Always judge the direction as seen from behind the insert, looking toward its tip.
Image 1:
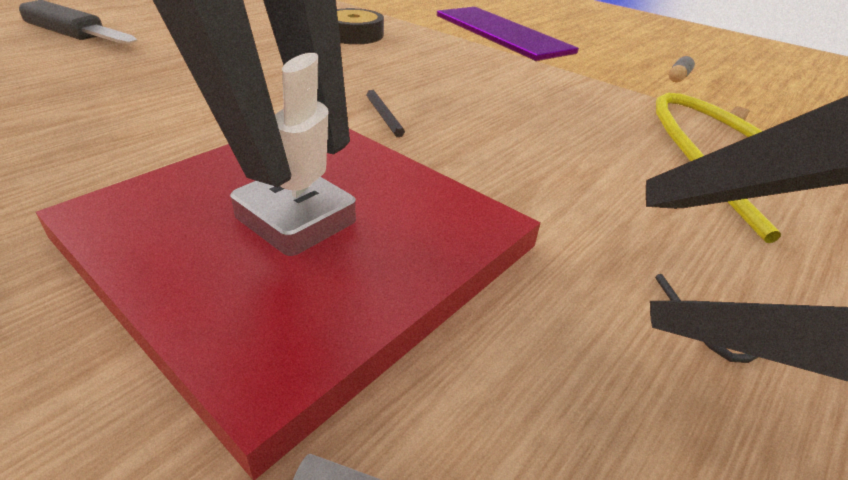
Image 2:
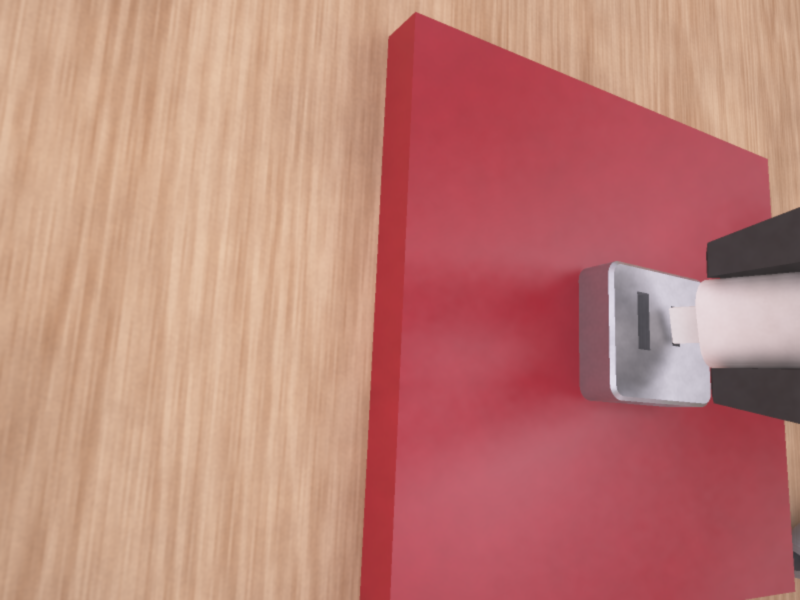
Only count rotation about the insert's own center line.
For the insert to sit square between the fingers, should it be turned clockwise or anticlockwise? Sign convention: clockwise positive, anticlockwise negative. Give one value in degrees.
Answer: 9
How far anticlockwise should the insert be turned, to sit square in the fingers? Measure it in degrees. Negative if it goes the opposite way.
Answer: -9
